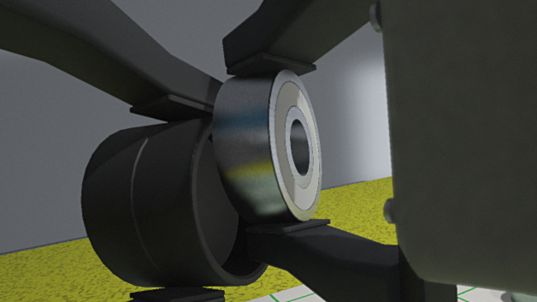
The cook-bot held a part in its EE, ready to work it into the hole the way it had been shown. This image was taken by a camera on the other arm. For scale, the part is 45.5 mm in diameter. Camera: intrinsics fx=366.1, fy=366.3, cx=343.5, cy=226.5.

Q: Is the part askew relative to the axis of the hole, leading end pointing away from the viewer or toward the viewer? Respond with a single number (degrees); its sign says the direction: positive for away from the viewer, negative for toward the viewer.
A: -0.9

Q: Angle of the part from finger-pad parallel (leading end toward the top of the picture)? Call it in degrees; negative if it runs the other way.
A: 0.0

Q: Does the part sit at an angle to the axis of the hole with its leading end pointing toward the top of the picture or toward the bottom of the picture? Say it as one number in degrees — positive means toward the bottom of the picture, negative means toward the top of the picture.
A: 0.0

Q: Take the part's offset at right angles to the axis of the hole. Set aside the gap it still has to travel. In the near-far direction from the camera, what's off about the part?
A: It's too far from the camera.

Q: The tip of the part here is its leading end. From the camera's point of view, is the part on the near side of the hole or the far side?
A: The far side.
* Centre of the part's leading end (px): (253,153)
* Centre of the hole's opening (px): (245,201)
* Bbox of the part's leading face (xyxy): [212, 76, 281, 224]
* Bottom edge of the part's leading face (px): (262,223)
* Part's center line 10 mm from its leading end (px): (283,149)
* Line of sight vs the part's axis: 64.3°
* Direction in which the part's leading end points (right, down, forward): [-0.97, 0.05, 0.23]
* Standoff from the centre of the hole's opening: 2.3 mm
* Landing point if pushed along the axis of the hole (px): (247,153)
